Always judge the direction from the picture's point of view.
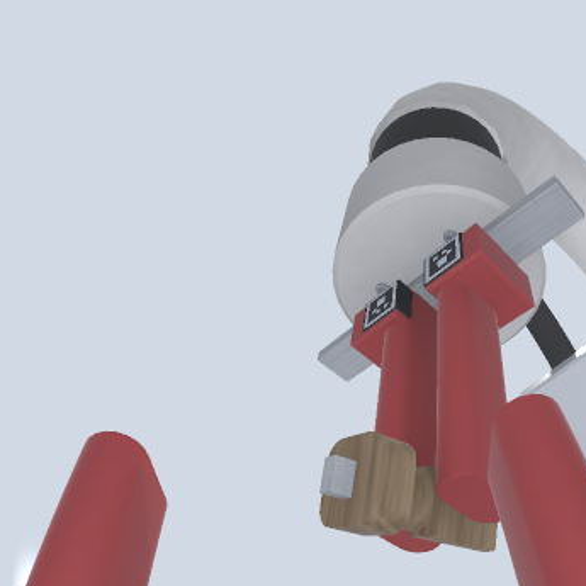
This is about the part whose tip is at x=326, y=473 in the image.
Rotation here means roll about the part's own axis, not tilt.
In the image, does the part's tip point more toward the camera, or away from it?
Toward
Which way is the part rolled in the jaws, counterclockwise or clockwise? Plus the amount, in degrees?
Clockwise, 18°
